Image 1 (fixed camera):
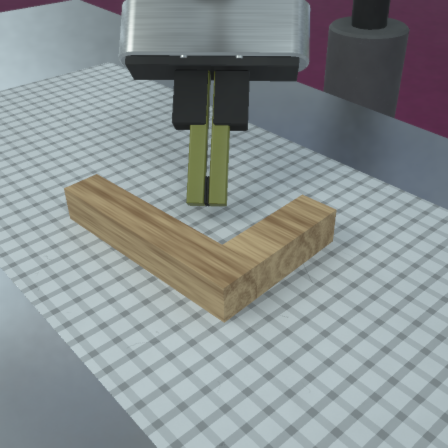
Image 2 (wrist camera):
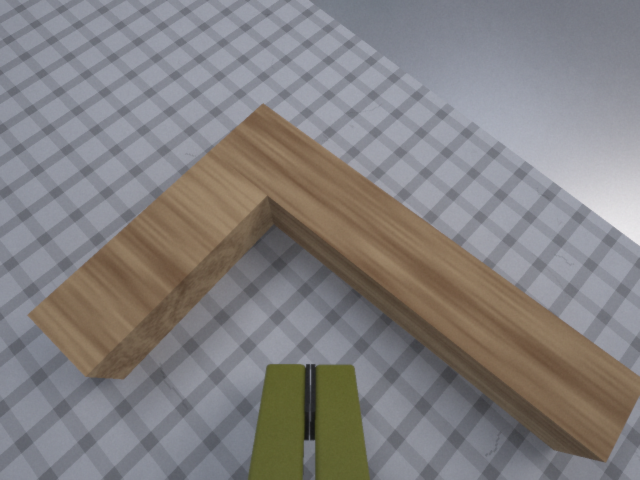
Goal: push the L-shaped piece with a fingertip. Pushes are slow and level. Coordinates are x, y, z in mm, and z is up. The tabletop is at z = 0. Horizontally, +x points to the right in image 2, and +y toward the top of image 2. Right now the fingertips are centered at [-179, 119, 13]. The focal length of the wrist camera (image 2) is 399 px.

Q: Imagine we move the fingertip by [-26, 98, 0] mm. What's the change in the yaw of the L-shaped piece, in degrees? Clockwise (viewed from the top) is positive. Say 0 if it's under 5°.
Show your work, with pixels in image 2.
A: The push goes from [310, 377] to [241, 91].
In image 2, it goes mostly up.
The center of mass is at [323, 265].
The push's line passes left of the center of mass.
Pushing up, left of the center of mass, turns it clockwise.
Answer: 31

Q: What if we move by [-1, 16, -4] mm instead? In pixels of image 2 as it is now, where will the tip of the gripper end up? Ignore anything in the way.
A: [307, 322]

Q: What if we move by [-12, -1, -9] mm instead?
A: [269, 383]
